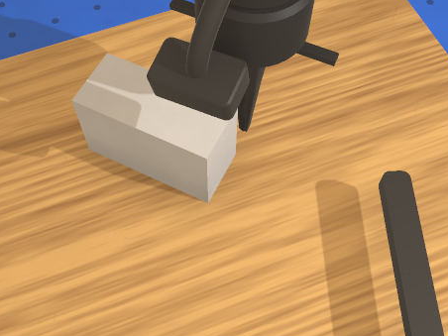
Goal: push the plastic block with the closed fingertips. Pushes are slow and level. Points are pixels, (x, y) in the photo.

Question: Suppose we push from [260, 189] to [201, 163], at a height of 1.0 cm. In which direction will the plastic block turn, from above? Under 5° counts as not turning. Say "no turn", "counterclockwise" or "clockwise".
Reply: no turn
